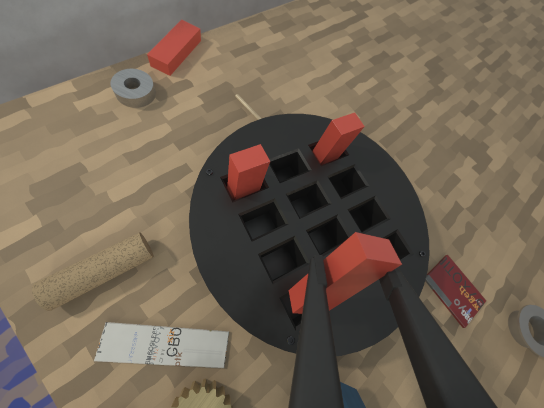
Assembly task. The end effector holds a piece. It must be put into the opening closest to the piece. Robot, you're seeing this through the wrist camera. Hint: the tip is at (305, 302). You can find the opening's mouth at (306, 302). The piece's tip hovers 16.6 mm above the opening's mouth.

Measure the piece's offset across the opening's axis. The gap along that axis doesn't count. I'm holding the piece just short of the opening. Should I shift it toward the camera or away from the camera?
I should shift it away from the camera.

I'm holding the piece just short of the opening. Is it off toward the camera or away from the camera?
It's off toward the camera.

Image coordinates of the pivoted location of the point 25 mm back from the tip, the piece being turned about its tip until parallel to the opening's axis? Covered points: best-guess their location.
(318, 303)

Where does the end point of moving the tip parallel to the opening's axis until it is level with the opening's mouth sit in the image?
(299, 302)

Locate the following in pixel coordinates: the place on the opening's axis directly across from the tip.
(314, 302)

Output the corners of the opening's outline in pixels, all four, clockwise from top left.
(282, 298), (316, 279), (330, 305), (296, 327)

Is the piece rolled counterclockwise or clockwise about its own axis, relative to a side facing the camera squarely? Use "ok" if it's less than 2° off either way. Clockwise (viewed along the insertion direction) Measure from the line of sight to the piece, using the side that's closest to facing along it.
clockwise

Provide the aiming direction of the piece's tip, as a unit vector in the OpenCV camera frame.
[-0.44, 0.64, 0.63]

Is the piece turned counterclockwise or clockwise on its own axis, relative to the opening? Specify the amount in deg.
clockwise, 28°

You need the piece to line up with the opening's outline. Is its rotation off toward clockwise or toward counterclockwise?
It's off toward clockwise.

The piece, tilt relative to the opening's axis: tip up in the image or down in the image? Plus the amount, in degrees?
down, 23°

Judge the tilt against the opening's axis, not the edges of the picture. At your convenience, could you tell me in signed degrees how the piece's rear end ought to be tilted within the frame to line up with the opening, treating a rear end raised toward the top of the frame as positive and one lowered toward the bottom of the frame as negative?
-23°

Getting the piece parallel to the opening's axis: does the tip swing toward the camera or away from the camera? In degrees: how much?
away, 17°

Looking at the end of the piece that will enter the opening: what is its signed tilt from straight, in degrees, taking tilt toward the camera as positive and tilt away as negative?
17°

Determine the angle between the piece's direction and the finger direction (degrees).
85°

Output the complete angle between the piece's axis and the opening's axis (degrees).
28°
